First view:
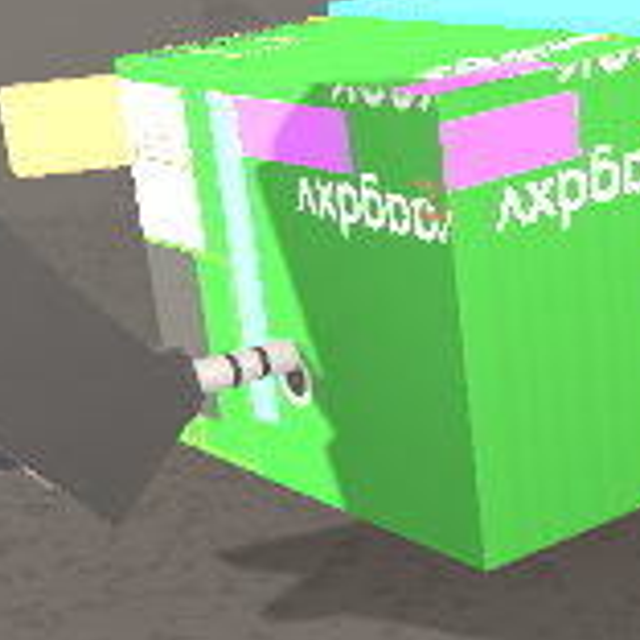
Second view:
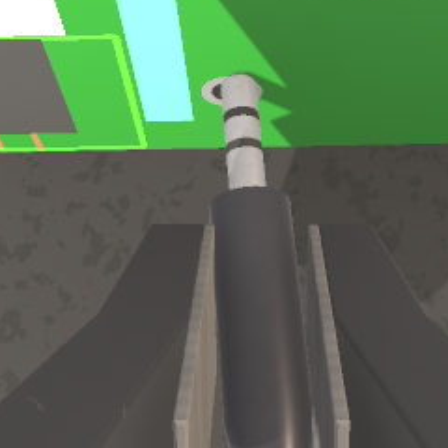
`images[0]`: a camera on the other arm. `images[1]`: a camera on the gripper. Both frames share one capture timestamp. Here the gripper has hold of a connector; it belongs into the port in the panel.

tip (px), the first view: (292, 353)
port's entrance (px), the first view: (294, 377)
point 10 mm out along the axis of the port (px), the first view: (213, 403)
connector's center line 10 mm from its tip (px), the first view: (213, 374)
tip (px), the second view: (237, 80)
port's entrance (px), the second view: (231, 91)
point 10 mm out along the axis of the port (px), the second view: (232, 179)
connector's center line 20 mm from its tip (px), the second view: (254, 264)
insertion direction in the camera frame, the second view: [-0.02, -0.90, 0.43]
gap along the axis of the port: 0.3 mm
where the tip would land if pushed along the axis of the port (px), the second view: (237, 78)
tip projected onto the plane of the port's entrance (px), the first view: (294, 352)
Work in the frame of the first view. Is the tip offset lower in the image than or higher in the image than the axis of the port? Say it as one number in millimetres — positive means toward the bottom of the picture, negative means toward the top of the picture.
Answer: -2.4
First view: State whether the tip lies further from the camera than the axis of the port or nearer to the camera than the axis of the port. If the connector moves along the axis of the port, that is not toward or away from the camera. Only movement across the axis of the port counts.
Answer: nearer
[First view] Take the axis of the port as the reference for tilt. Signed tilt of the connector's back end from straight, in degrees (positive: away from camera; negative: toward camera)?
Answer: -5°
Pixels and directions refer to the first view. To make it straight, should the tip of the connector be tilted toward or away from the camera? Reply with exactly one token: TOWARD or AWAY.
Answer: TOWARD
